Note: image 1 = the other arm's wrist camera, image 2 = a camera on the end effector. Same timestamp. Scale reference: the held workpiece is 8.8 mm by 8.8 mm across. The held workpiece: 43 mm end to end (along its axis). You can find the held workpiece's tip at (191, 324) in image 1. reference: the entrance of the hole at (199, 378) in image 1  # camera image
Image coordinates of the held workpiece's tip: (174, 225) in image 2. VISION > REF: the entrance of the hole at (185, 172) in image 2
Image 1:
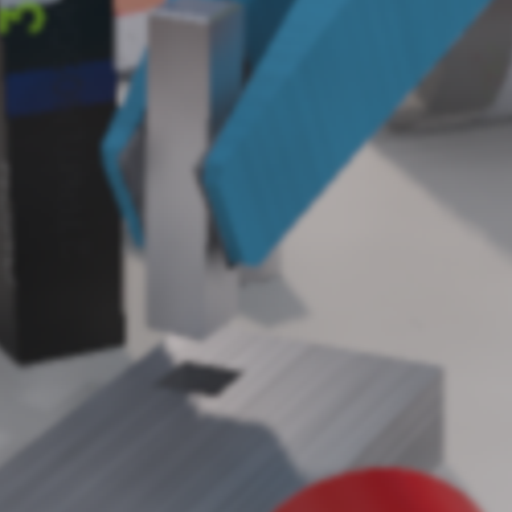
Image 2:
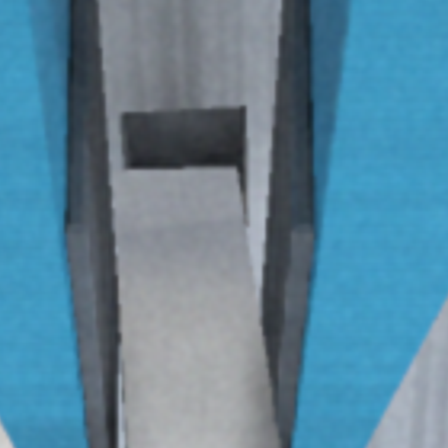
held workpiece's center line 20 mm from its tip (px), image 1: (193, 181)
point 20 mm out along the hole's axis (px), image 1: (196, 236)
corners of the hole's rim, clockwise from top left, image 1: (151, 385), (184, 359), (246, 371), (215, 398)
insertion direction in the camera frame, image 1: [0.04, 0.94, 0.34]
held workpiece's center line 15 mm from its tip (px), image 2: (186, 339)
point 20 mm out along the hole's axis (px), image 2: (190, 316)
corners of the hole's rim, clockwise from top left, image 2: (119, 112), (246, 106), (248, 227), (128, 234)
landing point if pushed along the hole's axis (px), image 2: (173, 174)
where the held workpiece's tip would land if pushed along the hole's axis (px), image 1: (192, 377)
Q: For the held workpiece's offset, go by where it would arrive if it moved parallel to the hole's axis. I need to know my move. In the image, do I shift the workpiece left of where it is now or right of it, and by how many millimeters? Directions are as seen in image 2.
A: Right of it, 1.0 mm
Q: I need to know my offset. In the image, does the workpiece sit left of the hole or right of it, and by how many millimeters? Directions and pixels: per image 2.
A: Left of it, 1.0 mm
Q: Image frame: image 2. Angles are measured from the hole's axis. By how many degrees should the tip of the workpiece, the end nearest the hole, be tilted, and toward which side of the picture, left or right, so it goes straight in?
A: 2° to the right
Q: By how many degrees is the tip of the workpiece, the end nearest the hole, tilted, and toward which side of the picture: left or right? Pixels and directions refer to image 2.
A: 2° to the left
